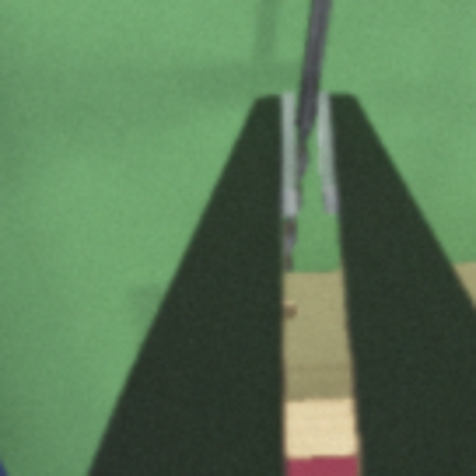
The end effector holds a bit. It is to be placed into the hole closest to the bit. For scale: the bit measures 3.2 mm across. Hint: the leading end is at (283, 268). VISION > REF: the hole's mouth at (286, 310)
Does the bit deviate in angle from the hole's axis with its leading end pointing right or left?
Left
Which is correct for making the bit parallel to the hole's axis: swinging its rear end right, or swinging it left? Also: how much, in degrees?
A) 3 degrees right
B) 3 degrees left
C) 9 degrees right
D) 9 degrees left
D
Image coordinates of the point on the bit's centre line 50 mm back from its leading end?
(319, 18)
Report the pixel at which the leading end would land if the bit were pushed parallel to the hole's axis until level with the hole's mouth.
(287, 321)
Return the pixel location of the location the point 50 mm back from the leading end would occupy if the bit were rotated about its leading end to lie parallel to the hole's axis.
(267, 17)
